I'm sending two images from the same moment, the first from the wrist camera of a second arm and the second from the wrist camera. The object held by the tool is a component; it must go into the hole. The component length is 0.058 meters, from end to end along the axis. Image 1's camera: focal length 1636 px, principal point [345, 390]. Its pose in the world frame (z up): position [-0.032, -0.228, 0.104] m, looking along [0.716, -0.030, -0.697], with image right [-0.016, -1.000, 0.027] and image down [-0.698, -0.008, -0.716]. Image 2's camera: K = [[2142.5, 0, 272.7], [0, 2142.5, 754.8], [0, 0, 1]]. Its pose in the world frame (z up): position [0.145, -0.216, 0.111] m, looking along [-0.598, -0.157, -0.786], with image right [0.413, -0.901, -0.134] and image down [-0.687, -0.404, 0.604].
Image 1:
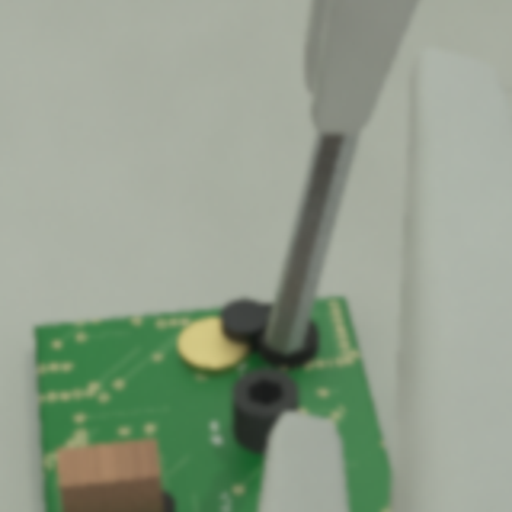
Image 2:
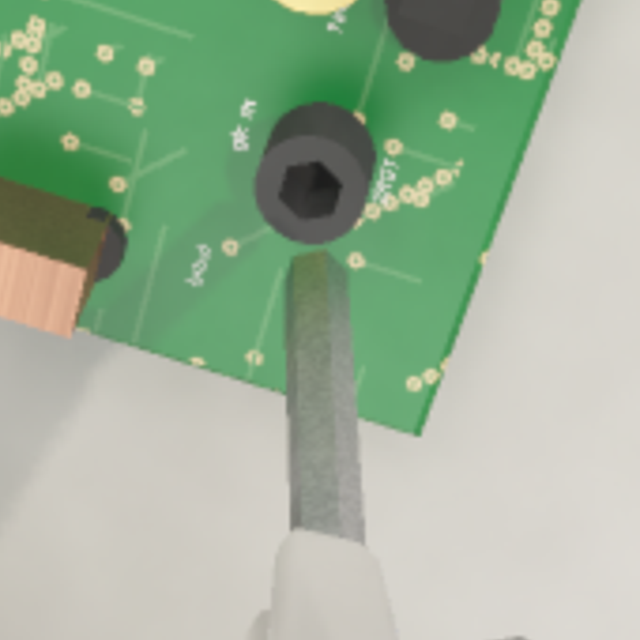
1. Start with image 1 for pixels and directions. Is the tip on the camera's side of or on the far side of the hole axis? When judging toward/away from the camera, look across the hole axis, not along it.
camera's side
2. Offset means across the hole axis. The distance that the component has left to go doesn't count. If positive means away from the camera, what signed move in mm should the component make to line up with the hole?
+1.1 mm
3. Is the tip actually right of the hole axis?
yes
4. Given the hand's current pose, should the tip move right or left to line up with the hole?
left
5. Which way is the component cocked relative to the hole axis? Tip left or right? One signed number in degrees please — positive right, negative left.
-10
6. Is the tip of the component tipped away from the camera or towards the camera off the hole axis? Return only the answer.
away
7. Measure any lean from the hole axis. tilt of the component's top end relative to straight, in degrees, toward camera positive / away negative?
+3°
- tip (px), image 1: [283, 341]
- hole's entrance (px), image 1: [265, 392]
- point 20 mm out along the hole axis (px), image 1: [263, 242]
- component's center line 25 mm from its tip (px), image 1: [334, 147]
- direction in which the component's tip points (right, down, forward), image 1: [-0.21, 0.67, 0.71]
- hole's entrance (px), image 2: [310, 191]
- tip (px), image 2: [315, 274]
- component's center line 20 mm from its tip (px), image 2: [324, 479]
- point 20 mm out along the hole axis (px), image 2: [266, 336]
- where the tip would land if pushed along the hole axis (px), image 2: [330, 218]
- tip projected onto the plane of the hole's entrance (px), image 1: [283, 399]
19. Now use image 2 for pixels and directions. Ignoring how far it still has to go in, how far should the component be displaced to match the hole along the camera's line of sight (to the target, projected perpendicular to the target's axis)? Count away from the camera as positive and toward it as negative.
-1.4 mm
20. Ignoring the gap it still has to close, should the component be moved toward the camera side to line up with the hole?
Yes
